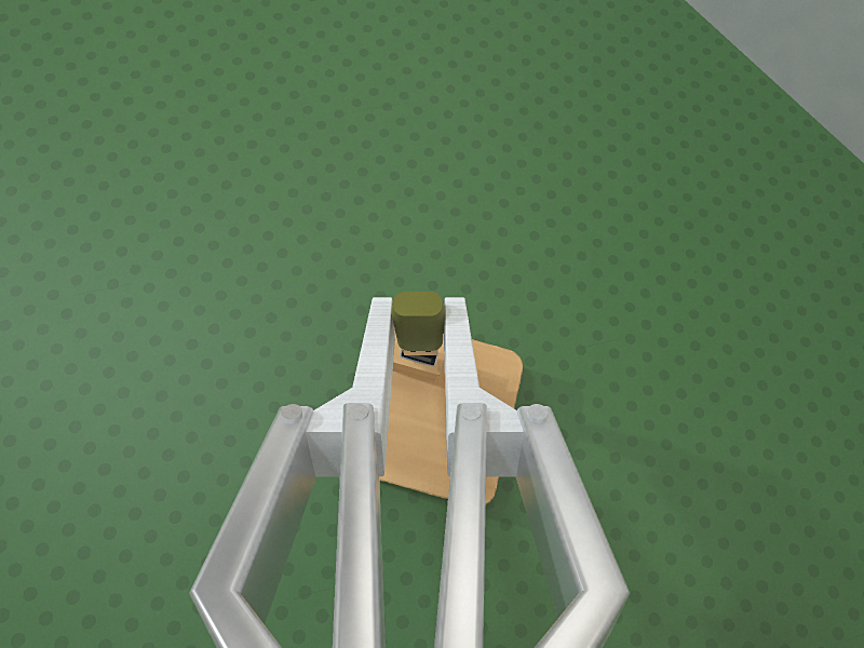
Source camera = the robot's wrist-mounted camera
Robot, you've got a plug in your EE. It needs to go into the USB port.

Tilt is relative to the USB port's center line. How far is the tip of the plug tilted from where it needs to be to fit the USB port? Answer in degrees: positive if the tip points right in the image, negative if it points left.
+5°
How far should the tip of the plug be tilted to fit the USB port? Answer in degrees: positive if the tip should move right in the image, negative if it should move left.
-5°
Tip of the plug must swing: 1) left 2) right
1
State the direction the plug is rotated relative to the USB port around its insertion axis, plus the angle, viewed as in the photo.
counterclockwise, 15°
